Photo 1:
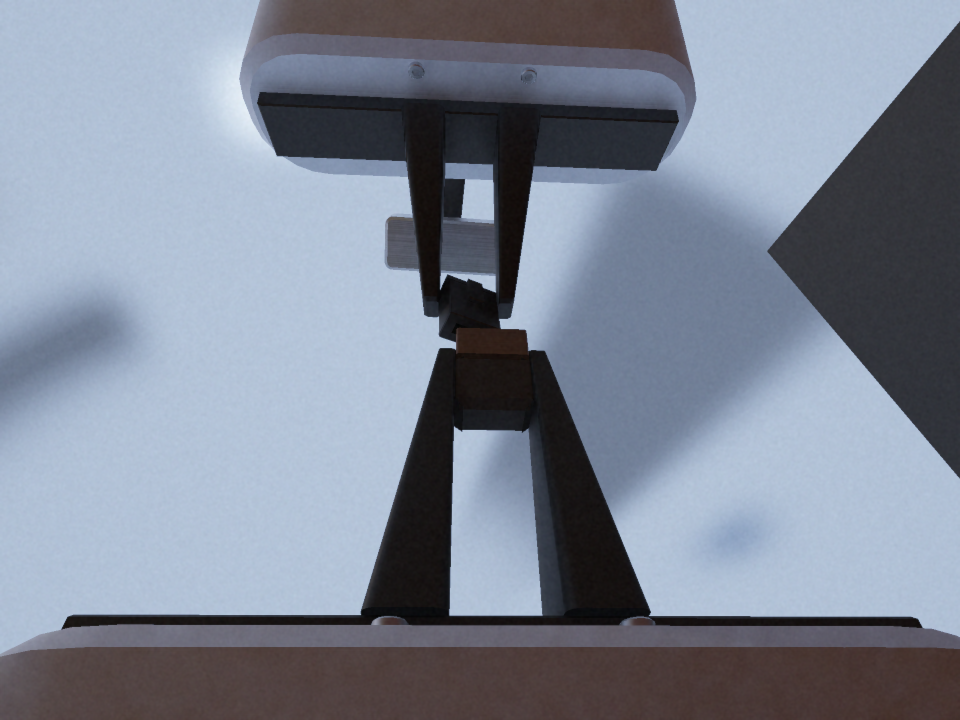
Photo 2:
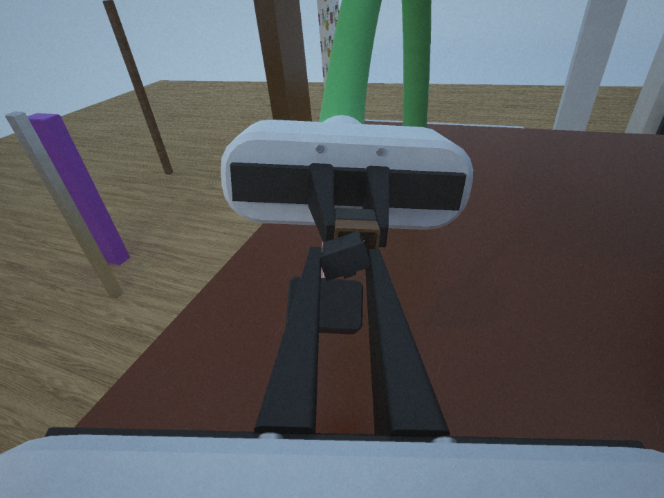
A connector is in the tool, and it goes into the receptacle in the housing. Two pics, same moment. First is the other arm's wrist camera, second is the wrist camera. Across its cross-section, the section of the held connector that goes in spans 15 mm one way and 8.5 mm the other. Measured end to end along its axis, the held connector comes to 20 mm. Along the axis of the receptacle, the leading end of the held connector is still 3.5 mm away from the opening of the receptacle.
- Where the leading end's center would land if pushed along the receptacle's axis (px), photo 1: (470, 342)
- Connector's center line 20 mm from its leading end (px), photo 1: (467, 296)
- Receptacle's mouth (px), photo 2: (357, 242)

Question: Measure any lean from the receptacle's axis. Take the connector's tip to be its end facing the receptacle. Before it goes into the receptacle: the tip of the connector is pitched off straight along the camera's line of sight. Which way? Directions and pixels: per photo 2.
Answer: Away from the lens
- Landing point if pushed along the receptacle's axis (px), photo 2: (343, 242)
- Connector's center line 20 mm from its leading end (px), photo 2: (345, 262)
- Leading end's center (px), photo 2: (344, 246)

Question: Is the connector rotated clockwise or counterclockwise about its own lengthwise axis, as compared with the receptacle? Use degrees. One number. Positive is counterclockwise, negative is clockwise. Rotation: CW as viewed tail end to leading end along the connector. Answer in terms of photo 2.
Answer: 21.9

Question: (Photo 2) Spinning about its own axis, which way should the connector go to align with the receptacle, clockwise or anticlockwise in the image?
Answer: It should go clockwise.
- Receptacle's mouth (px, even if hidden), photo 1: (490, 344)
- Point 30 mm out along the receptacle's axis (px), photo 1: (487, 274)
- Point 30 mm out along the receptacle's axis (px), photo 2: (363, 280)

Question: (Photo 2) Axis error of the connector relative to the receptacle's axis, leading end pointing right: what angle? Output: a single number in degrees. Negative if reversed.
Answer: -0.1

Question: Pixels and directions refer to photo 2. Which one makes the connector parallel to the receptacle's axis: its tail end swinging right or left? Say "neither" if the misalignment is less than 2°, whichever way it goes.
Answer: neither
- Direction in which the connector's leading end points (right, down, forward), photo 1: [0.05, 0.58, -0.81]
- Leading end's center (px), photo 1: (470, 333)

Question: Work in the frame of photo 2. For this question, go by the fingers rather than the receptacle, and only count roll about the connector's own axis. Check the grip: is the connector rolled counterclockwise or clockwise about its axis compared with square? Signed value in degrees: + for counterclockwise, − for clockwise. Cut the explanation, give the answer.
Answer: 21.8

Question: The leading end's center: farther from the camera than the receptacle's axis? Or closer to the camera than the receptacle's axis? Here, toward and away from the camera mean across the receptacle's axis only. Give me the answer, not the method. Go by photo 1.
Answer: Closer
